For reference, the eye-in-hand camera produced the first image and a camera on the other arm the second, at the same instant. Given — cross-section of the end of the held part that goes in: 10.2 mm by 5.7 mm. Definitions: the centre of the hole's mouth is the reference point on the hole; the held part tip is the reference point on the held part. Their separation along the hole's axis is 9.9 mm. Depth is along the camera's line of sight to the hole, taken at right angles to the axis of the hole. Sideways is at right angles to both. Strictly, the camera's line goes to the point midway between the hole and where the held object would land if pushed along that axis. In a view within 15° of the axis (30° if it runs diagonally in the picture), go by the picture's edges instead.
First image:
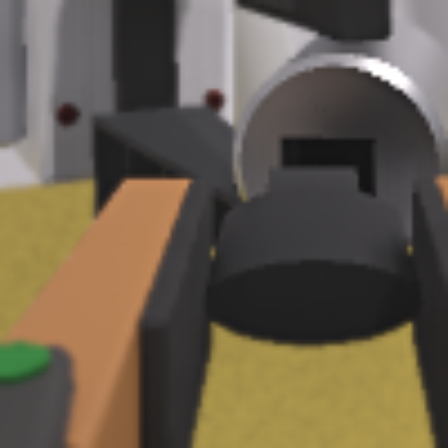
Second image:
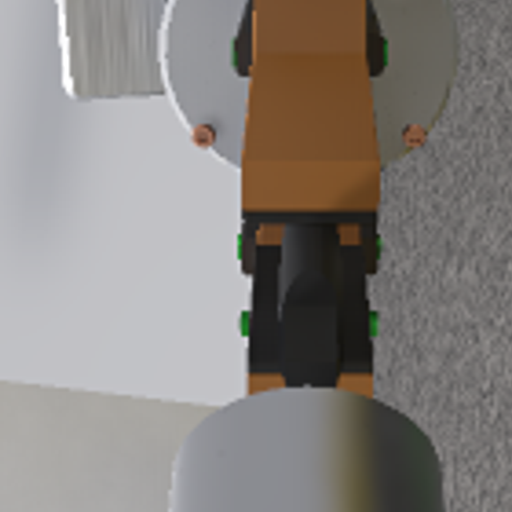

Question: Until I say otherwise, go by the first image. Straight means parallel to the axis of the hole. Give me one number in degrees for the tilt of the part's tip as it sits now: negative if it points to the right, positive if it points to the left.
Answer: +9°
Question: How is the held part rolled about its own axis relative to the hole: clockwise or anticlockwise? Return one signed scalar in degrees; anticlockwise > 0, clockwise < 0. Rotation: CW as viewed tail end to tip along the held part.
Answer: 0
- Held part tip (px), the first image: [313, 190]
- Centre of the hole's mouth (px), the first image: [327, 168]
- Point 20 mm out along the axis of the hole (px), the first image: [296, 217]
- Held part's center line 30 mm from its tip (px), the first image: [313, 287]
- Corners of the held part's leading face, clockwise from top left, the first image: [271, 168], [354, 167], [353, 212], [272, 213]
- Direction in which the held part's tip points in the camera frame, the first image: [-0.03, -0.10, 0.99]
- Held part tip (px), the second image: [311, 398]
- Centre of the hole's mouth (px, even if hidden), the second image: [311, 465]
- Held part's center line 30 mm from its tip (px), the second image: [310, 270]
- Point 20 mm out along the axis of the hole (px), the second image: [311, 338]
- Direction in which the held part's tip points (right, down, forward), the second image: [0.00, 0.59, -0.81]
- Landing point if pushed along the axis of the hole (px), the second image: [311, 465]
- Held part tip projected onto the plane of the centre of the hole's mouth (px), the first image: [327, 167]
